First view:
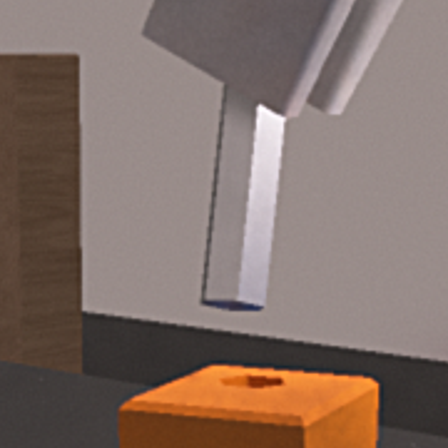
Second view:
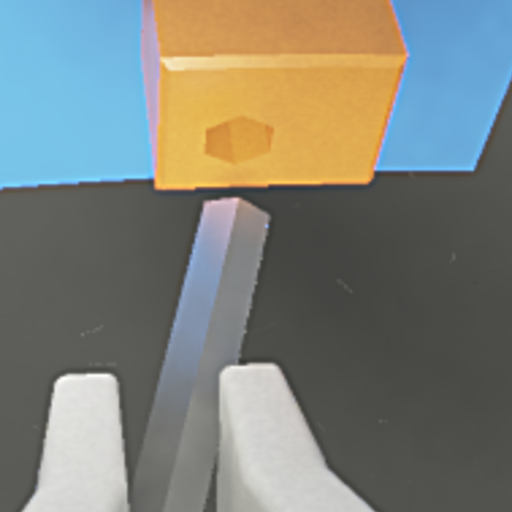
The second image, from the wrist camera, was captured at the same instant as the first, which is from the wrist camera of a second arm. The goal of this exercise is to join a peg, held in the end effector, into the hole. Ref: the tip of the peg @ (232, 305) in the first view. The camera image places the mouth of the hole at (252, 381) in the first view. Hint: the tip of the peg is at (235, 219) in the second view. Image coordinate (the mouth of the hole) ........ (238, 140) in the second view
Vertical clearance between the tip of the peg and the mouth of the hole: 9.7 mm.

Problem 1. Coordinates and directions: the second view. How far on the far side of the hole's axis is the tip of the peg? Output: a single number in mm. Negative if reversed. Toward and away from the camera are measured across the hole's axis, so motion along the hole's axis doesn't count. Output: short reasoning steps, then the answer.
The second view: tip at (235, 219), hole at (238, 140)
The first view: tip at (232, 305), hole at (252, 381)
Let g be the gap along the axis, d the offset away from the second view's camera, and s the offset to the right in the second view
s ≈ -1.9 mm
In the second view it looks 9.6 mm out along the axis: 0.77 g + 0.64 d + 0.01 s = 9.6
In the first view it looks -2.9 mm across the axis (right is positive): -0.98 d - 0.19 s = -2.9
Solving: g = 9.7 mm, d = 3.3 mm
Answer: 3.3
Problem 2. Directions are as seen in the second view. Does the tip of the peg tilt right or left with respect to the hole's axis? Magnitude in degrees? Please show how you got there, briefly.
Tip at (235, 219)
30 mm back along its center line: (184, 435)
If it were straight, that would be at (267, 439)
The difference has a component of 81.6 px left
At about 9.0 px/mm, that's 81.6 / 9.0 = 9.1 mm
Its tail end leans asin(9.1 / 30) = 18° that way, so its tip points right
Answer: Right, 18 deg
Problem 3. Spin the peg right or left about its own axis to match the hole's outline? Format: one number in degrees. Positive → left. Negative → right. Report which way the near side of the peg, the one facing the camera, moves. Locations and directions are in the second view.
0
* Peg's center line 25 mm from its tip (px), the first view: (251, 120)
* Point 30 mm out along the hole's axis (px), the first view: (256, 150)
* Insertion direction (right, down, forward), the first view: [-0.01, 0.96, 0.27]
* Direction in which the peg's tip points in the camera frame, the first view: [-0.11, 0.99, -0.02]
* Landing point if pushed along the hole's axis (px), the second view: (226, 159)
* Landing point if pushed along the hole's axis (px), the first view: (231, 377)
